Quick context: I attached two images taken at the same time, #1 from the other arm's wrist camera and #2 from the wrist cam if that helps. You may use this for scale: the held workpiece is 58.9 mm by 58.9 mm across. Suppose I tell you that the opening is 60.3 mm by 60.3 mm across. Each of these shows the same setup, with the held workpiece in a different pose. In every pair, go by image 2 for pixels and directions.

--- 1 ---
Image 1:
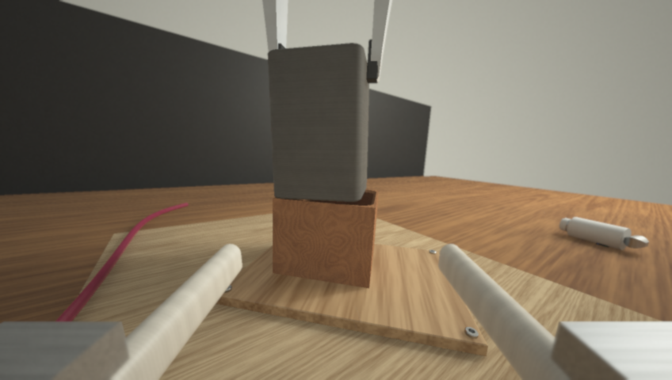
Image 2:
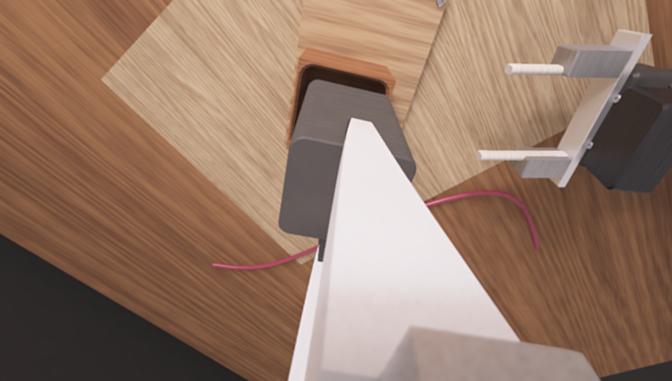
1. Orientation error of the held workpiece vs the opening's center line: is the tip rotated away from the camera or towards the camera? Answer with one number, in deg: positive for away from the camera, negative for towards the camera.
-3
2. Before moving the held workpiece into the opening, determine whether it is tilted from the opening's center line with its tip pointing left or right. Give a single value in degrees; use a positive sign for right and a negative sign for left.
-1
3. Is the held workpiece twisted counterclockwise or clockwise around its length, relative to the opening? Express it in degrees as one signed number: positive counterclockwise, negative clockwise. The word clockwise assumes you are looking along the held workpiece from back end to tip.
0
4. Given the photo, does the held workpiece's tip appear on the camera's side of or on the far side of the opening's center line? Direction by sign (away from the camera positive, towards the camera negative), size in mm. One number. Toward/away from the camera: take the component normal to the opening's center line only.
6
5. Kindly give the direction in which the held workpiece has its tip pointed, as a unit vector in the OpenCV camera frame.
[0.02, -0.58, 0.82]

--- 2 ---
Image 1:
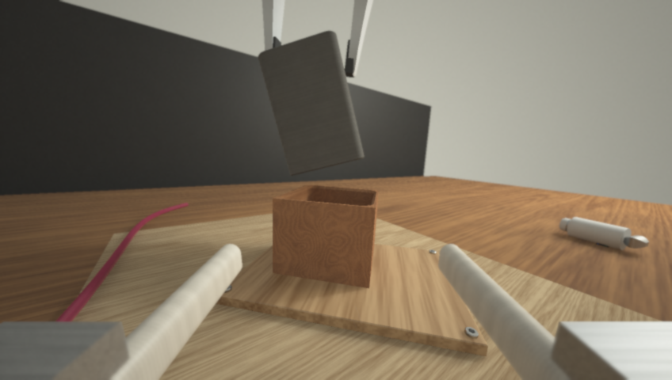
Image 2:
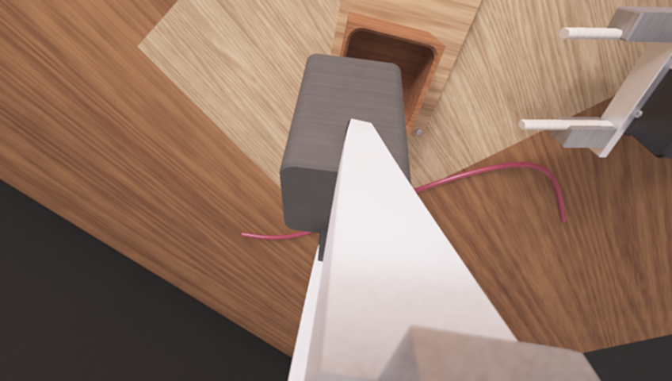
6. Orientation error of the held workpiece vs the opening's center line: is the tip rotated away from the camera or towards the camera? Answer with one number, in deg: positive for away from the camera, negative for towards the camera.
-16
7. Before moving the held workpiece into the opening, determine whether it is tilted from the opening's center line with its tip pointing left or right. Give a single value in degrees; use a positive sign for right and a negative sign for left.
5
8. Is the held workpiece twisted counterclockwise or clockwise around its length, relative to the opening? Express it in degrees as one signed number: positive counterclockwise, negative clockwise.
6
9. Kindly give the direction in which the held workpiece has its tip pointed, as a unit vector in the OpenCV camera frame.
[0.08, -0.80, 0.59]
